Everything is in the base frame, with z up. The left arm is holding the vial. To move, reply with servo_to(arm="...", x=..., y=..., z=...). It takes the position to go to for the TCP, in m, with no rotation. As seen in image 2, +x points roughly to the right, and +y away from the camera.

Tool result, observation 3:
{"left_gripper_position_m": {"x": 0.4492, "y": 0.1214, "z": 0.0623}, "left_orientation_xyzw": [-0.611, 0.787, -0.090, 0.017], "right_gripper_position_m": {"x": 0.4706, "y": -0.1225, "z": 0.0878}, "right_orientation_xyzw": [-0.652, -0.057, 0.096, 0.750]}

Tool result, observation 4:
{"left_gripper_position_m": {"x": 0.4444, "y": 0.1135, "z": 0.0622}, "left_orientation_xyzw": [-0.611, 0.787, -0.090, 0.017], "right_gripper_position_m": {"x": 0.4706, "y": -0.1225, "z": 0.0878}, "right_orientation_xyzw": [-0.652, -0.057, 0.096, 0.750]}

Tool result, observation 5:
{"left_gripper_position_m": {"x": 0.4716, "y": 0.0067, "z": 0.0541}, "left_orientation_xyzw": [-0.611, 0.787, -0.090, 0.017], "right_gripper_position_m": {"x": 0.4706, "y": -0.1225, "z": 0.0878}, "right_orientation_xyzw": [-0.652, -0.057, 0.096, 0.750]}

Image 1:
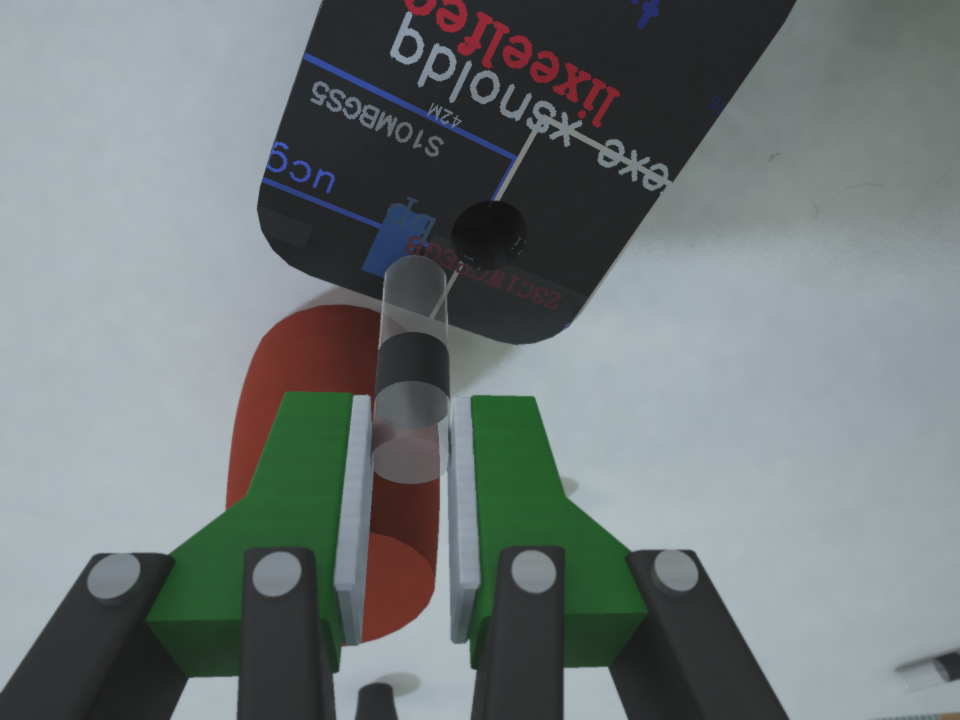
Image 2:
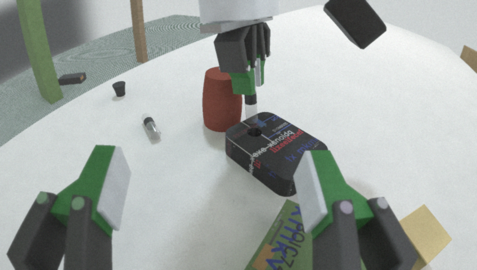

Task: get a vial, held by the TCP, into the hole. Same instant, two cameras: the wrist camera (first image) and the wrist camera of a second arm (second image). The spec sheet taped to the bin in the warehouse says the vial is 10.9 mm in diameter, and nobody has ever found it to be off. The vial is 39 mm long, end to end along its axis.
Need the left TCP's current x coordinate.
0.4716 m
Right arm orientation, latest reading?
[-0.652, -0.057, 0.096, 0.750]
